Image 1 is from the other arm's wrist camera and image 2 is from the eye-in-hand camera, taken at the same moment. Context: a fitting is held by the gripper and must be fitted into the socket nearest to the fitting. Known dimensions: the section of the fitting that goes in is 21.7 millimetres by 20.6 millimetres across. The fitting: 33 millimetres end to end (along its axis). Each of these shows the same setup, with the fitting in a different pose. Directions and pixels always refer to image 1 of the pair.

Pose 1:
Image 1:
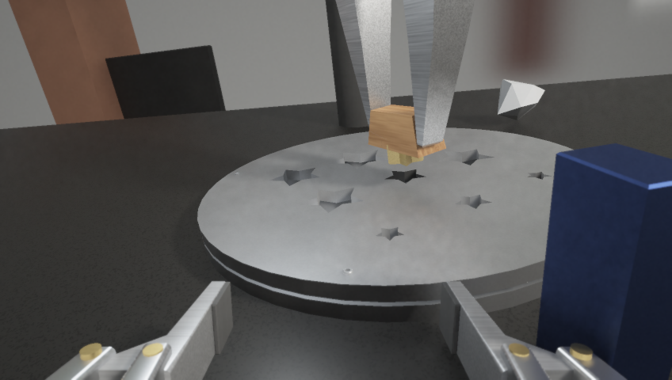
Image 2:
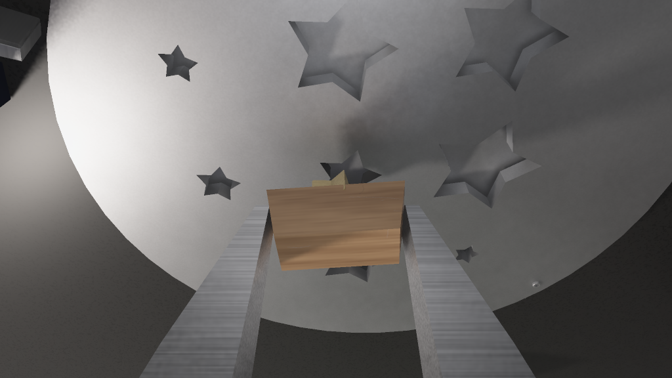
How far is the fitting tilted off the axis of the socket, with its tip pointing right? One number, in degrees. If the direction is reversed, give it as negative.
+3

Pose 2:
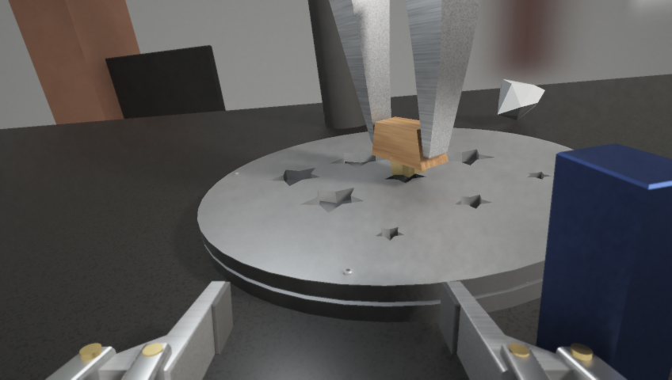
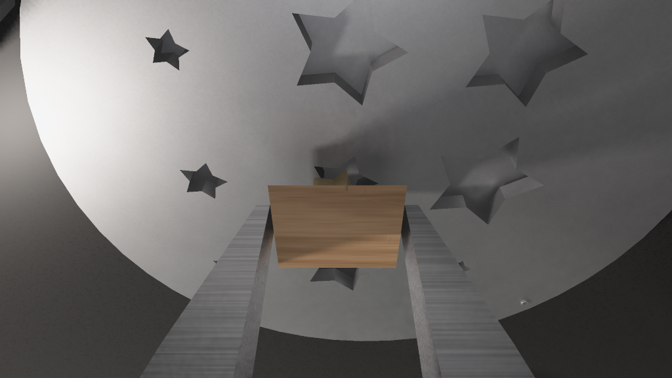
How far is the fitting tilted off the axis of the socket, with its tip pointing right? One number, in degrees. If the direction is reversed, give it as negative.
+1

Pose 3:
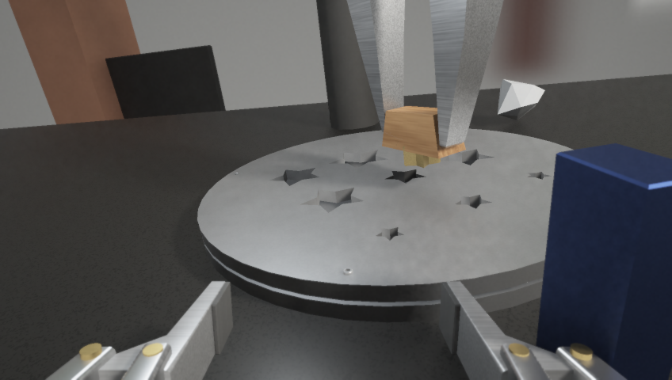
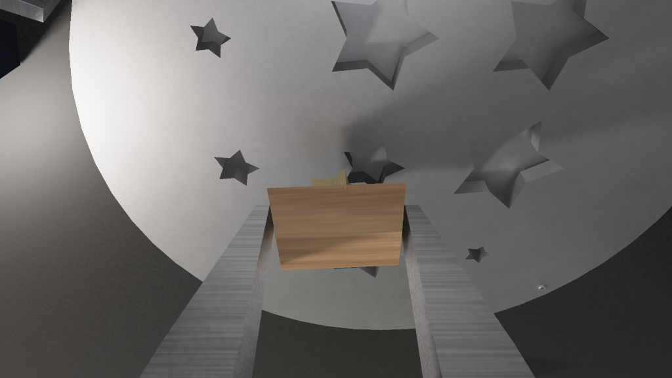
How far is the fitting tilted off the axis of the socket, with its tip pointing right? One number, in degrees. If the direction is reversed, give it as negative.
+2

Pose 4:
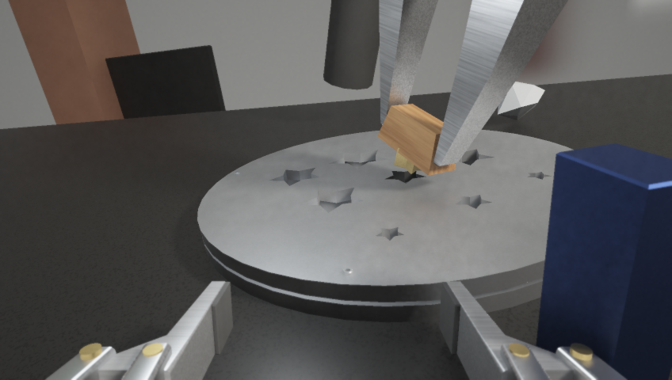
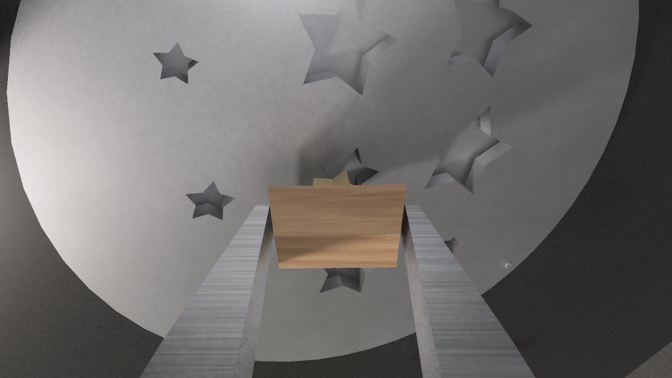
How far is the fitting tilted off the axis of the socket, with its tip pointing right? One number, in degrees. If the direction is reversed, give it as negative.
-15

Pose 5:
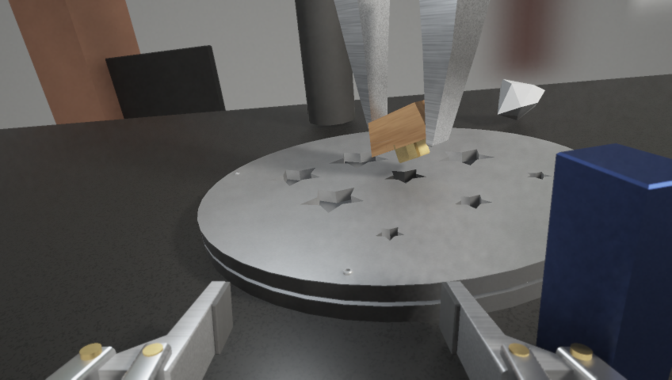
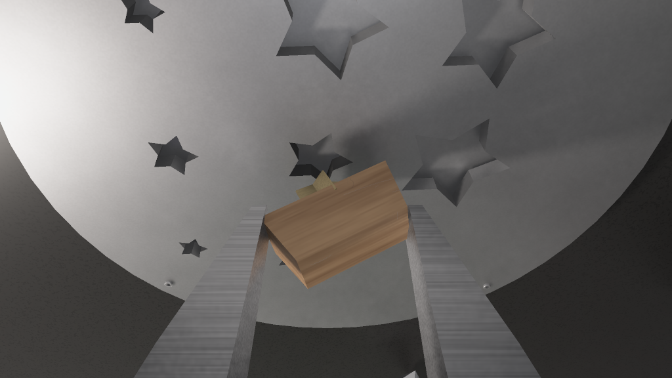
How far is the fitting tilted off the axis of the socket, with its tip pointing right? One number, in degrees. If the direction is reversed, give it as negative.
+15

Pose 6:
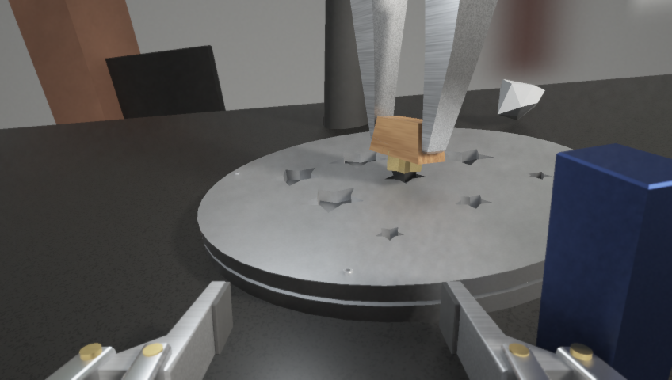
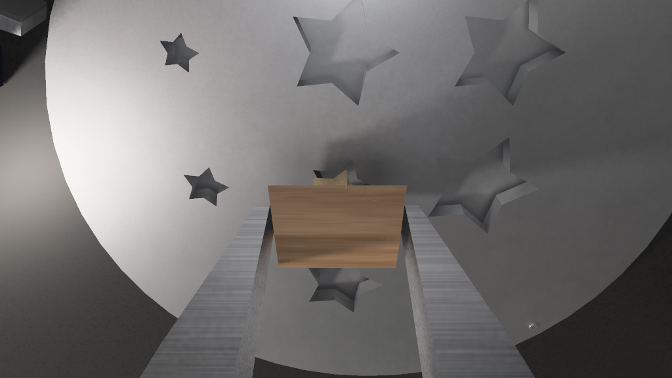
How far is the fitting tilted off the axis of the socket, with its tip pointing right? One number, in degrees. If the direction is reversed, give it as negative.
-7
